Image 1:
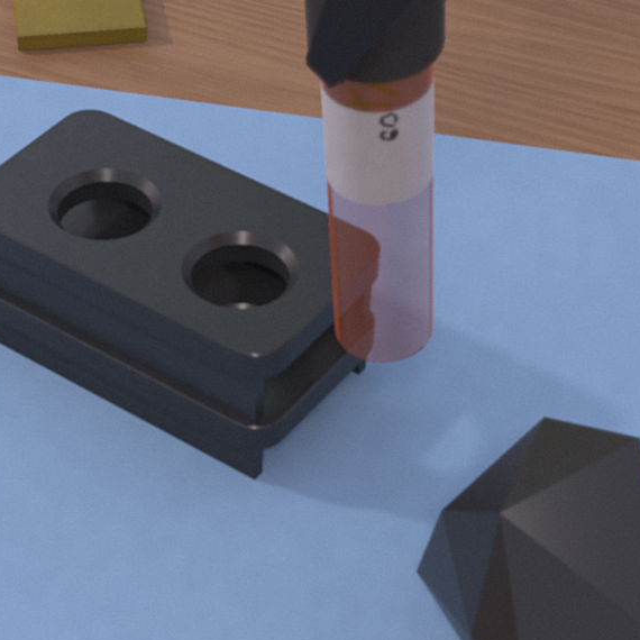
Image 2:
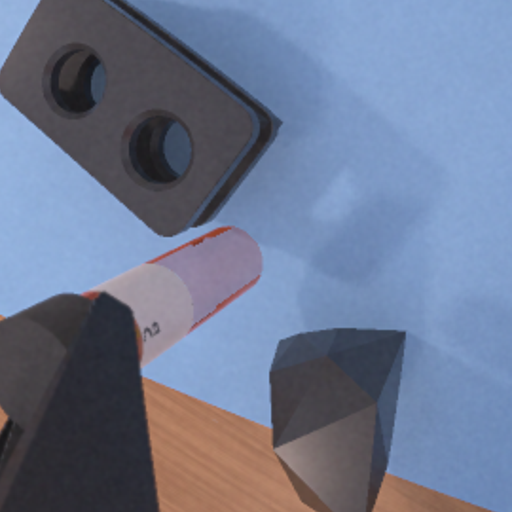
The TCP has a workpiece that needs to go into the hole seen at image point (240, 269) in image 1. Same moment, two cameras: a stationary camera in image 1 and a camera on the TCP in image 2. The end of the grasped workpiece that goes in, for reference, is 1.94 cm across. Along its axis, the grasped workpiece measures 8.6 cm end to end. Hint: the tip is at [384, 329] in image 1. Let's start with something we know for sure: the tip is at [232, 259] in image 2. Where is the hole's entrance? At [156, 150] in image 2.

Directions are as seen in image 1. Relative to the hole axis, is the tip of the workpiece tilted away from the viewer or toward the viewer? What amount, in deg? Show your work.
Tip at [384, 329]
50 mm back along its center line: [378, 137]
If it were straight, that would be at [400, 124]
The difference has a component of 12.4 px toward the viewer
At about 3.36 px/mm, that's 12.4 / 3.36 = 3.7 mm
Its rear end leans asin(3.7 / 50) = 4° that way, so its tip points away from the viewer
Final answer: Away, 4°
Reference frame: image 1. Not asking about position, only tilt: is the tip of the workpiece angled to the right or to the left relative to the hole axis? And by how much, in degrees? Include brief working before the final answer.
Tip at [384, 329]
50 mm back along its center line: [378, 137]
If it were straight, that would be at [400, 124]
The difference has a component of 21.5 px to the left
At about 5.6 px/mm, that's 21.5 / 5.6 = 3.8 mm
Its rear end leans asin(3.8 / 50) = 4° that way, so its tip points to the right
Final answer: Right, 4°
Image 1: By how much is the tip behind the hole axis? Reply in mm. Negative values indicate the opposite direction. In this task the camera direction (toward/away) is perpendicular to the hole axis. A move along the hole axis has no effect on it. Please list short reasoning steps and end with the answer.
Image 1: tip at [384, 329], hole at [240, 269]
Image 2: tip at [232, 259], hole at [156, 150]
Let g be the gap along the axis, d the offset away from image 1's camera, and s the offset to the right in image 1
s ≈ 30.0 mm
In image 1 it looks -11.9 mm out along the axis: 0.76 g + 0.65 d - 0.03 s = -11.9
In image 2 it looks 32.1 mm across the axis (down is positive): -0.99 d + 0.16 s = 32.1
Solving: g = 9.1 mm, d = -27.6 mm
Final answer: -27.6
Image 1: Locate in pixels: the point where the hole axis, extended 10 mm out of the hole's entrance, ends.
[240, 232]
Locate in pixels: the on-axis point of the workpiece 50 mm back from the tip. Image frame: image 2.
[138, 315]
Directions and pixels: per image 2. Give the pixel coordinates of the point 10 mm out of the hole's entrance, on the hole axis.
[141, 151]
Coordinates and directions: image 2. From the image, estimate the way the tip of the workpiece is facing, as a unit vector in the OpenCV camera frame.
[0.49, -0.28, 0.83]
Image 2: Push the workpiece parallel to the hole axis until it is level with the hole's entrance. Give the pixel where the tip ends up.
[242, 253]
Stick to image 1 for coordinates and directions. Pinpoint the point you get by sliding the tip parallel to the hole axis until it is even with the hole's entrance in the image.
[381, 363]
